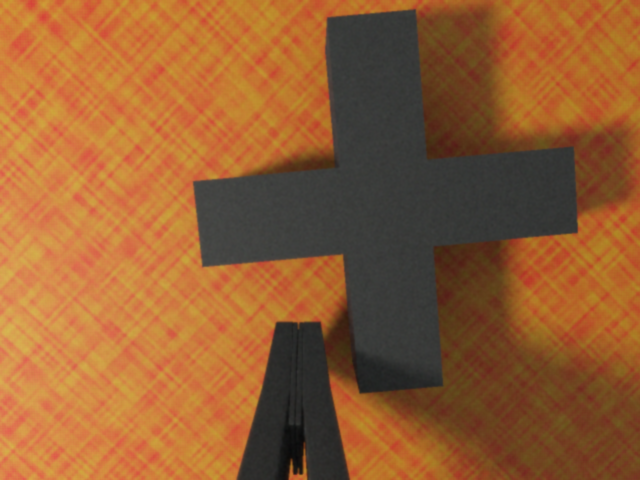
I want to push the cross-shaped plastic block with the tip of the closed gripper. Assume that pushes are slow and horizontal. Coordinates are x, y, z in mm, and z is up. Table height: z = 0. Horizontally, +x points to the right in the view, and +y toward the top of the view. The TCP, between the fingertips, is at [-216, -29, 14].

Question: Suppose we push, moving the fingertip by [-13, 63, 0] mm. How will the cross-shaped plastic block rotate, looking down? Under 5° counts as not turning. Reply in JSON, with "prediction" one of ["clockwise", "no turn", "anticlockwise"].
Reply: {"prediction": "clockwise"}
